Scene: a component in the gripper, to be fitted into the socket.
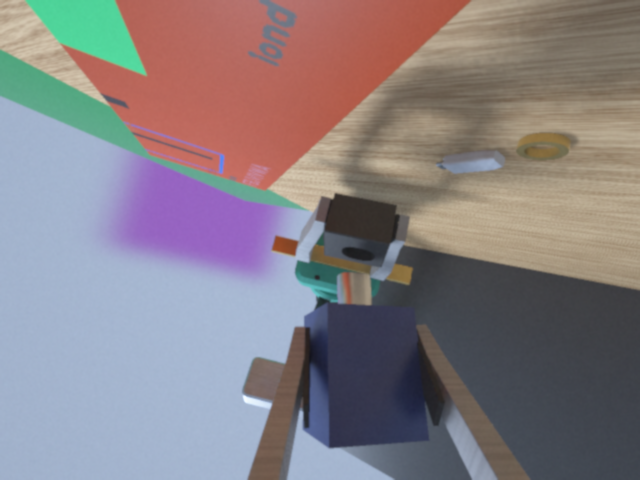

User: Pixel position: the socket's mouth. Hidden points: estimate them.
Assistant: (358, 254)

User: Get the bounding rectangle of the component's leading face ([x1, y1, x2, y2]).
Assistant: [338, 272, 369, 278]

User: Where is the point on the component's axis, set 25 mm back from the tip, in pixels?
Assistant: (356, 329)

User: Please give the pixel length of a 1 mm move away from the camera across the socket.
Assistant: 1.0

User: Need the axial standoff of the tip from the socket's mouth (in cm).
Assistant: 0.95

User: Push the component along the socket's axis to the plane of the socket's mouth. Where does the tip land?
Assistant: (357, 258)

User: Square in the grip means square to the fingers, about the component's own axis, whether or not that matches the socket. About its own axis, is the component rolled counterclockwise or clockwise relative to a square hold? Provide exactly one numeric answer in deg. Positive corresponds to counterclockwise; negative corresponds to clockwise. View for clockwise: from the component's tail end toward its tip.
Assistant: -17

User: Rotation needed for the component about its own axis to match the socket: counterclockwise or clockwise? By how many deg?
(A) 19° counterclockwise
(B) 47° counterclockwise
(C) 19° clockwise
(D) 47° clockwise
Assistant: A

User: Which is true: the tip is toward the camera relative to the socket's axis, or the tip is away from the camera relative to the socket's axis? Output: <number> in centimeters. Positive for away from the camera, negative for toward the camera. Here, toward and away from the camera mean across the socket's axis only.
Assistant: +0.43

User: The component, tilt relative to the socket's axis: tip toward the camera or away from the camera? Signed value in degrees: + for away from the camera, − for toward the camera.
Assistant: -7

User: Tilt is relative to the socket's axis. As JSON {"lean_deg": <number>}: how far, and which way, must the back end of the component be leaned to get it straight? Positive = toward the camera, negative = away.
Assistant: {"lean_deg": 7}

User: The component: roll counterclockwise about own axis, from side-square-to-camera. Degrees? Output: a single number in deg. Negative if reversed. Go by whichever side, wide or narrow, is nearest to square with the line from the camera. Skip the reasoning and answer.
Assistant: -23

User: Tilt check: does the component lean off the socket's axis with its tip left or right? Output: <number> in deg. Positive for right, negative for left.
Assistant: -14

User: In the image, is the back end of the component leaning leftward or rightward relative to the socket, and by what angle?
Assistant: Rightward, 14°
